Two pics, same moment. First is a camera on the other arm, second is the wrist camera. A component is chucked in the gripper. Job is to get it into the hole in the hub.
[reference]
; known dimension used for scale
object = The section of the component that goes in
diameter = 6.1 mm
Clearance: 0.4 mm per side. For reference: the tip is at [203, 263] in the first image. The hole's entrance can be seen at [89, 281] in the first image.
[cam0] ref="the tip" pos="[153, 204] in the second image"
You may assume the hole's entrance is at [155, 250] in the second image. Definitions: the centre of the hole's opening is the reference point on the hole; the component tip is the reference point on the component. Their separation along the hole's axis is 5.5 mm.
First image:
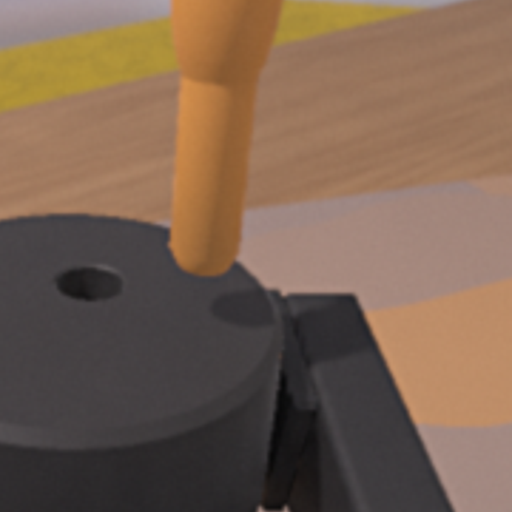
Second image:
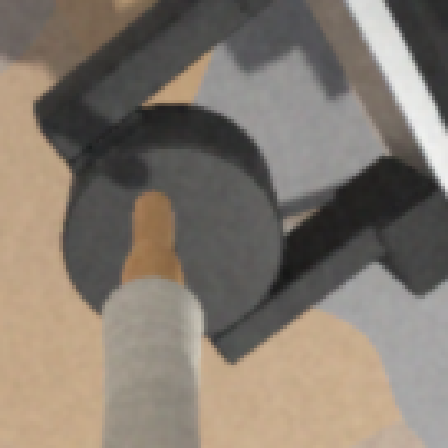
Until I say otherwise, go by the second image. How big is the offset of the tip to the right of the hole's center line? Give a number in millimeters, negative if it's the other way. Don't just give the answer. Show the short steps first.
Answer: Tip at [153, 204], hole at [155, 250]
Gap along the axis ≈ 5.5 mm
Pushed straight in, it lands at [153, 189]
Its miss has a component of 2.7 px left
Scale that way ≈ 5.79 px/mm
Offset = 2.7 / 5.79 = 0.5 mm
Answer: -0.5
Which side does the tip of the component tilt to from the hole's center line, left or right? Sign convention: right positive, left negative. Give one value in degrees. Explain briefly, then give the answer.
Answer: Tip at [153, 204]
50 mm back along its center line: [151, 402]
If it were straight, that would be at [152, 401]
The difference has a component of 0.6 px left
At about 8.65 px/mm, that's 0.6 / 8.65 = 0.1 mm
Its rear end leans asin(0.1 / 50) = 0° that way
Answer: 0
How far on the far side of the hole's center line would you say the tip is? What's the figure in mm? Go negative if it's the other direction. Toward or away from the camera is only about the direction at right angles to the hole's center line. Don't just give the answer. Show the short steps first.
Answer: The second image: tip at [153, 204], hole at [155, 250]
The first image: tip at [203, 263], hole at [89, 281]
Let g be the gap along the axis, d the offset away from the second image's camera, and s the offset to the right in the second image
s ≈ -0.5 mm
In the second image it looks -7.4 mm out along the axis: 0.49 g + 0.87 d = -7.4
In the first image it looks 1.8 mm out along the axis: 0.87 g + 0.27 d - 0.41 s = 1.8
Solving: g = 5.4 mm, d = -11.6 mm
Answer: -11.6
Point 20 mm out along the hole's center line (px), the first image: [93, 84]
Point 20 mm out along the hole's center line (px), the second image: [155, 313]
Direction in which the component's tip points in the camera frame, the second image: [-0.02, -0.60, 0.80]
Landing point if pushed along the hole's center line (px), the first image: [198, 316]
